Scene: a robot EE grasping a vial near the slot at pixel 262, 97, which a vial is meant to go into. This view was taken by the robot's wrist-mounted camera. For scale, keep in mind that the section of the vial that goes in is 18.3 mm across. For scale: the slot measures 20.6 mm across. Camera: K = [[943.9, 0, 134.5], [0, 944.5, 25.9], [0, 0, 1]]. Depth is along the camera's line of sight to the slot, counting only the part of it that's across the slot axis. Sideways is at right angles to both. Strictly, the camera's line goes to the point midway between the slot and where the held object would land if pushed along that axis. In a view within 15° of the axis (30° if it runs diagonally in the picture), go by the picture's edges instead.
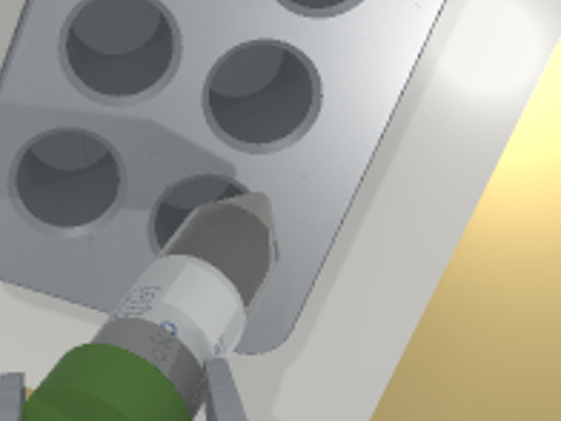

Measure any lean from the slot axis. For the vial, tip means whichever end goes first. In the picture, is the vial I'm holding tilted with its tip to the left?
No

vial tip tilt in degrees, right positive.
29

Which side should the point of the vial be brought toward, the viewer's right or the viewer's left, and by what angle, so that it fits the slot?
The viewer's left, 29°

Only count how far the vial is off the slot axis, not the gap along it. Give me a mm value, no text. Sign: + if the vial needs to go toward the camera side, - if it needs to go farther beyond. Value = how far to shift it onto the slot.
15.9

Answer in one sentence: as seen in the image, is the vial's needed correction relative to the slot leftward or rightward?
Its needed correction is rightward.

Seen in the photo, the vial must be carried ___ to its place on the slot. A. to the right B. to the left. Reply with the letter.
A

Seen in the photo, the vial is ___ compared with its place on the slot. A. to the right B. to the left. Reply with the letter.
B
